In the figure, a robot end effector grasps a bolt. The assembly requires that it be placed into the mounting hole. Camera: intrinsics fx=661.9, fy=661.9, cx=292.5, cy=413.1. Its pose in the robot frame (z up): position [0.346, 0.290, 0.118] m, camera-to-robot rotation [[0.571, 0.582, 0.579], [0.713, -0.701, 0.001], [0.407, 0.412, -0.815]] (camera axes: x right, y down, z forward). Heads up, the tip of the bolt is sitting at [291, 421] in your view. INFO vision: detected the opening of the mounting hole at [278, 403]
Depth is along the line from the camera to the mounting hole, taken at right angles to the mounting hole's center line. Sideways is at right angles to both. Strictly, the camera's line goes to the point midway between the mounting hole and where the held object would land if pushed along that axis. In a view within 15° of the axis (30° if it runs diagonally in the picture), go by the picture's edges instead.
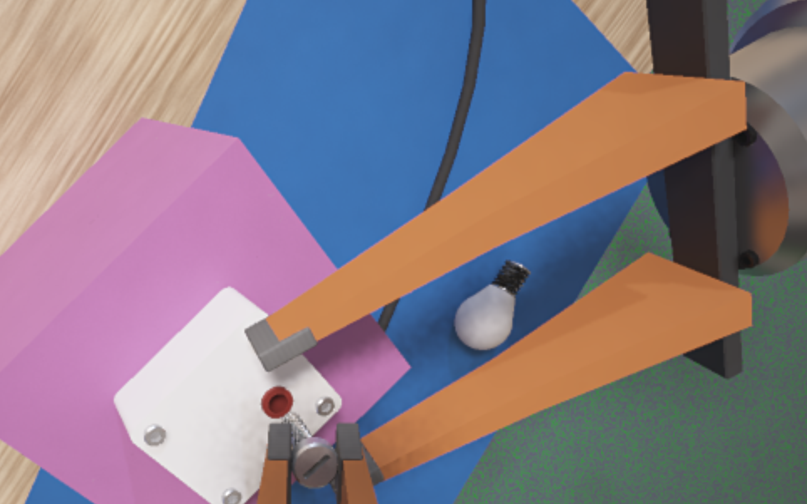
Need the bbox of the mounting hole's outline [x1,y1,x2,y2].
[268, 393, 287, 413]
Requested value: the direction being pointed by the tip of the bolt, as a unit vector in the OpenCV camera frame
[-0.17, -0.28, 0.94]
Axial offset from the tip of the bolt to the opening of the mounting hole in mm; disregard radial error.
10 mm
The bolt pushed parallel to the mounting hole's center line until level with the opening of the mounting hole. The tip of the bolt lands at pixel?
[277, 407]
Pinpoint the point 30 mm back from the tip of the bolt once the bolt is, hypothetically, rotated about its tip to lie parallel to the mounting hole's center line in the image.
[340, 473]
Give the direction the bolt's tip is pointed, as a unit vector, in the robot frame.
[0.29, 0.08, -0.95]
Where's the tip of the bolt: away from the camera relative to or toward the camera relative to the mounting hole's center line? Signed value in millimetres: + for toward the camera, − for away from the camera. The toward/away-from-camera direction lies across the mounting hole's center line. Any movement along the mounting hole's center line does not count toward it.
-1
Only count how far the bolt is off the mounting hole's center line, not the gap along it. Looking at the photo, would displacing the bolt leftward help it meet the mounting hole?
No
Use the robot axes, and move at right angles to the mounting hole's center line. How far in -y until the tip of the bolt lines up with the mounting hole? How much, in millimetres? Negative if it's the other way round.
-1
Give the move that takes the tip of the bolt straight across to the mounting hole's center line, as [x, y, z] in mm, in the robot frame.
[-0.8, 0.9, 0.0]
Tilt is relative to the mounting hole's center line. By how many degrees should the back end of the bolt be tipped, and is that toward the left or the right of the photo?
5°, toward the right.
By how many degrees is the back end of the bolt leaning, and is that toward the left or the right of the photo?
5°, toward the left.
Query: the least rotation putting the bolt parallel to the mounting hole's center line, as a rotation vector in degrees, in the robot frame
[-5, 17, 0]
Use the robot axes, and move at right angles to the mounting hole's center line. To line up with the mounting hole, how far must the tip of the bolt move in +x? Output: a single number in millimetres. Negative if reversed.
-1
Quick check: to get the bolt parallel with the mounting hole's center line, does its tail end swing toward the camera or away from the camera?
Away
